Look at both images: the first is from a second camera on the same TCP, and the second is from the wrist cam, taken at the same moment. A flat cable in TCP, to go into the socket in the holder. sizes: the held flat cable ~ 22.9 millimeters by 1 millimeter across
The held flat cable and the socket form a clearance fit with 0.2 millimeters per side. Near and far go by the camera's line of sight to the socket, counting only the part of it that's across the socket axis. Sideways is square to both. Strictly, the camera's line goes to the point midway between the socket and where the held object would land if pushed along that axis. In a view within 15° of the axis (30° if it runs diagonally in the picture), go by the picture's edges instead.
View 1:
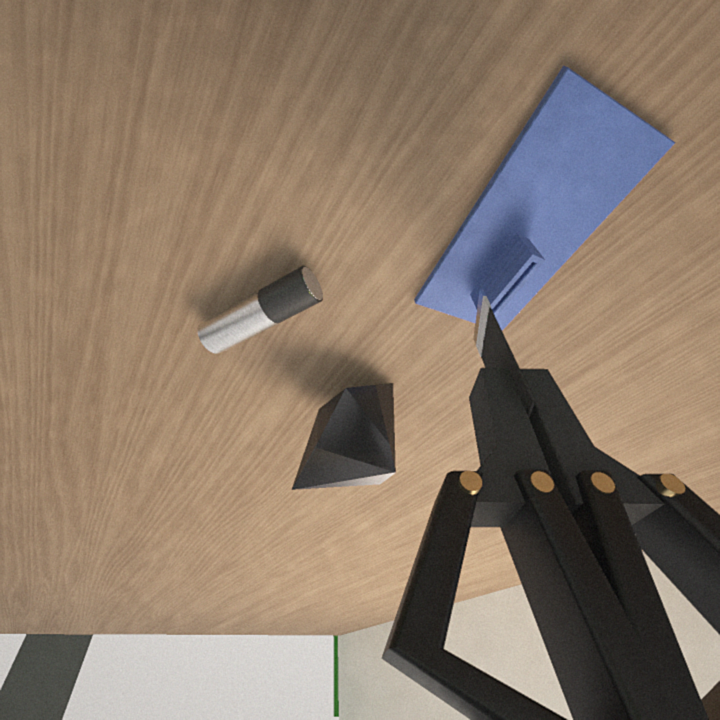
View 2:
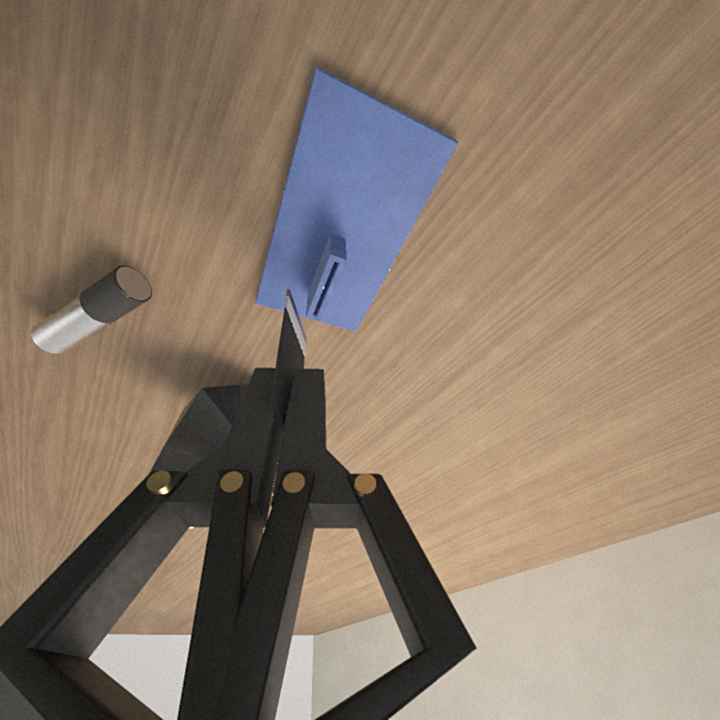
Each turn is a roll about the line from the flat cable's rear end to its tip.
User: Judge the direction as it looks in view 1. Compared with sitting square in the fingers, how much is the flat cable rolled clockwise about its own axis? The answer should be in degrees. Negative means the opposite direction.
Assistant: -9.8
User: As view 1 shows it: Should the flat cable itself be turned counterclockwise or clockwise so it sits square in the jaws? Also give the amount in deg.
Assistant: clockwise, 9.8°
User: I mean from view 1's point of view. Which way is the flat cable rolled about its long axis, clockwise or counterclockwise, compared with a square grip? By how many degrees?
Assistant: counterclockwise, 9.8°
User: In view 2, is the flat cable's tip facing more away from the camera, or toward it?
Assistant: away
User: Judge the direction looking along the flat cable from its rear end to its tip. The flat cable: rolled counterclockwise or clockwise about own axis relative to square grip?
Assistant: counterclockwise
